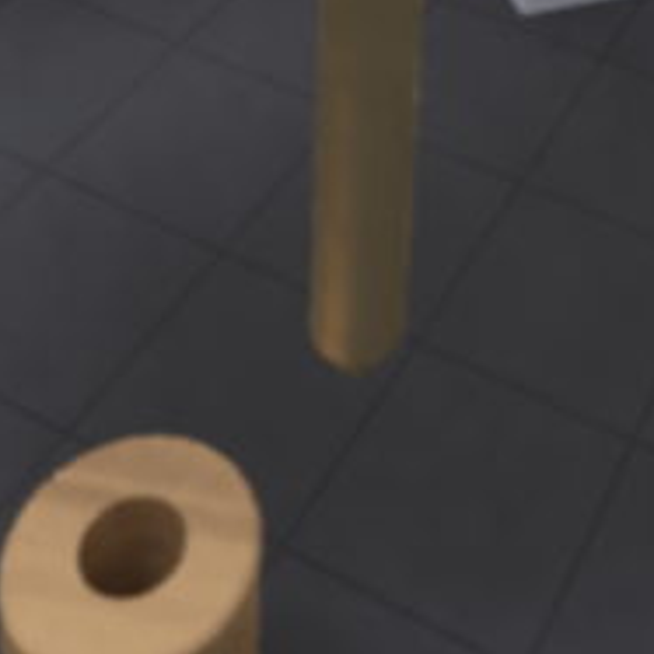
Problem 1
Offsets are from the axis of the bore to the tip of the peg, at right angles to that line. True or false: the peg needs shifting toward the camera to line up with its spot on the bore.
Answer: True

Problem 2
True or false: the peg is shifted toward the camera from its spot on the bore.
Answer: False

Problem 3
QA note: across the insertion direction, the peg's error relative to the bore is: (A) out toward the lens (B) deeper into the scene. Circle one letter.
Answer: B

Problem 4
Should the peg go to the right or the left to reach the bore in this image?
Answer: The left

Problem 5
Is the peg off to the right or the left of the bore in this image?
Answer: The right
